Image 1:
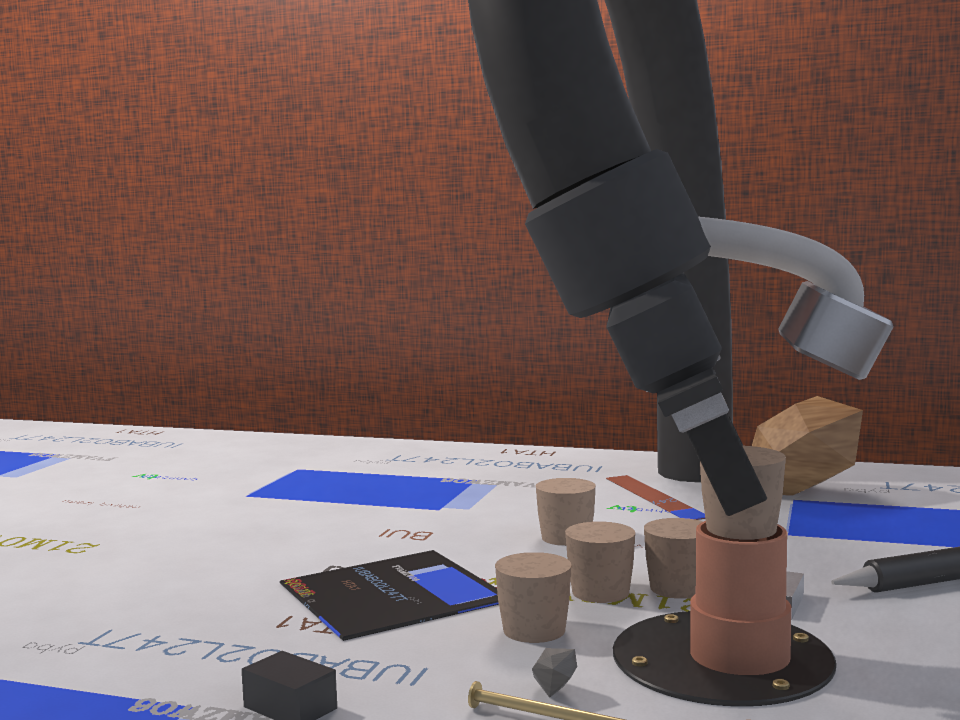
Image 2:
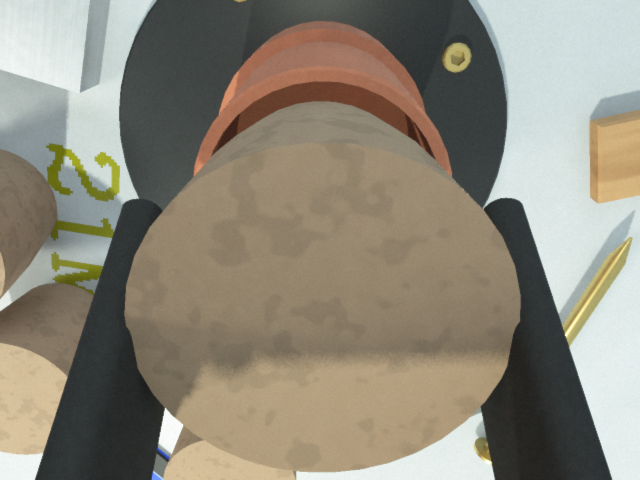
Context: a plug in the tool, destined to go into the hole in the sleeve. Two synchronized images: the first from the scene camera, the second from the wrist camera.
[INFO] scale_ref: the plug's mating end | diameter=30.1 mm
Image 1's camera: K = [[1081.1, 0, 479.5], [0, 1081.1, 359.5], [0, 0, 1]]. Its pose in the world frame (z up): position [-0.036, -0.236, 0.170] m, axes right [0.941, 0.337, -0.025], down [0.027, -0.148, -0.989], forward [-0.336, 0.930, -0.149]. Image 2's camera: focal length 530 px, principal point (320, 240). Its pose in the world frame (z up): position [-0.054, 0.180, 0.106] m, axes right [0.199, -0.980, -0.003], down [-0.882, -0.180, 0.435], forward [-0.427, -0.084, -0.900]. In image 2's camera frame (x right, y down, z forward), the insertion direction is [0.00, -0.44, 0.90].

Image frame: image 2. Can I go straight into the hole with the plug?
Yes. It's lined up and straight, so slide it straight in.
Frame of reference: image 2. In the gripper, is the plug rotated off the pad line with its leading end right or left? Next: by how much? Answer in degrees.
0 degrees
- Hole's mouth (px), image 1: (741, 529)
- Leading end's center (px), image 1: (741, 528)
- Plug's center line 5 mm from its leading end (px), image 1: (741, 516)
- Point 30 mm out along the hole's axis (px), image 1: (742, 453)
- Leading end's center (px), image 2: (320, 202)
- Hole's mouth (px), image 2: (322, 202)
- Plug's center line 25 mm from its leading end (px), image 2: (322, 307)
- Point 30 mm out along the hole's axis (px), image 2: (322, 340)
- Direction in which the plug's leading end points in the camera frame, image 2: [0.00, -0.44, 0.90]
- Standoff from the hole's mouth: 0.2 mm
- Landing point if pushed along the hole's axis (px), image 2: (320, 201)
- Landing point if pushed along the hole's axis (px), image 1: (741, 529)
